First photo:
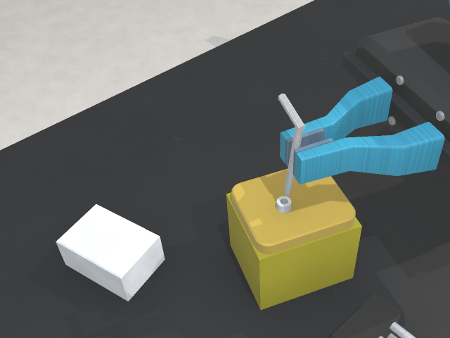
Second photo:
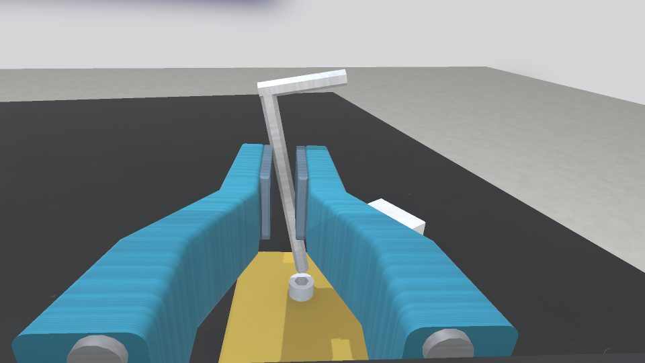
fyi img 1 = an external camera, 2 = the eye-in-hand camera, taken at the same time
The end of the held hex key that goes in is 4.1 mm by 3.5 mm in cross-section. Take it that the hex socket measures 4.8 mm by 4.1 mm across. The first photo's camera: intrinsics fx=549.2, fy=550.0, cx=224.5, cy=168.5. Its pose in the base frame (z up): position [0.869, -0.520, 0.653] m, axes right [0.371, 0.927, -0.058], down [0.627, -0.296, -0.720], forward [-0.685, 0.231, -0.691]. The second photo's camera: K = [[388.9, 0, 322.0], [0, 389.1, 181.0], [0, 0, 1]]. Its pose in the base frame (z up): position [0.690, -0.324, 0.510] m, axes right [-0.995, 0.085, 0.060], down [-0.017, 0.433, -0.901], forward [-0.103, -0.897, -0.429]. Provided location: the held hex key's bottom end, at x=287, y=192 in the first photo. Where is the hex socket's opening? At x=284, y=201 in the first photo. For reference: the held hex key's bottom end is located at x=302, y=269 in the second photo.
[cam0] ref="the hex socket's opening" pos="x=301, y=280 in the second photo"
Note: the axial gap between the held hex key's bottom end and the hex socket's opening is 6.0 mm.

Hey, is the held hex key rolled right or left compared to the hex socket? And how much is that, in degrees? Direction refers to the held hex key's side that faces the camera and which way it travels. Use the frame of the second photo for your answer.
Hard to tell from this view: probably between 5° left and 23° right. I'd look again from closer, or from another side.

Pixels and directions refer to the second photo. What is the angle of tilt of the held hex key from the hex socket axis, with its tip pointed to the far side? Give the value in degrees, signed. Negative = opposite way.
1

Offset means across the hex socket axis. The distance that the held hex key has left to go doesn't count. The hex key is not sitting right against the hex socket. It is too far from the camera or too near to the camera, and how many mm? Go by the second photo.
Too near to the camera, by 1.9 mm.

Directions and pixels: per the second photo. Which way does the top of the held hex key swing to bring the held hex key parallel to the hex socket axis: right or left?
right

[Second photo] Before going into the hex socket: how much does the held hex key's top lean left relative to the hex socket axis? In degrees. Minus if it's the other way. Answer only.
11
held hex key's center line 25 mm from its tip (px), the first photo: x=292, y=166
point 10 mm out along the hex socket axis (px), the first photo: x=284, y=188
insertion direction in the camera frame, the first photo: [0.06, 0.72, 0.69]
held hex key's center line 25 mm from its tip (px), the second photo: x=289, y=200
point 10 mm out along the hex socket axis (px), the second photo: x=302, y=255
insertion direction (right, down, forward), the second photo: [-0.06, 0.90, 0.43]
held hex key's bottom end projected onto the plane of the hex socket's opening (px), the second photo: x=301, y=284
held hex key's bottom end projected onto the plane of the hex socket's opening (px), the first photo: x=287, y=200
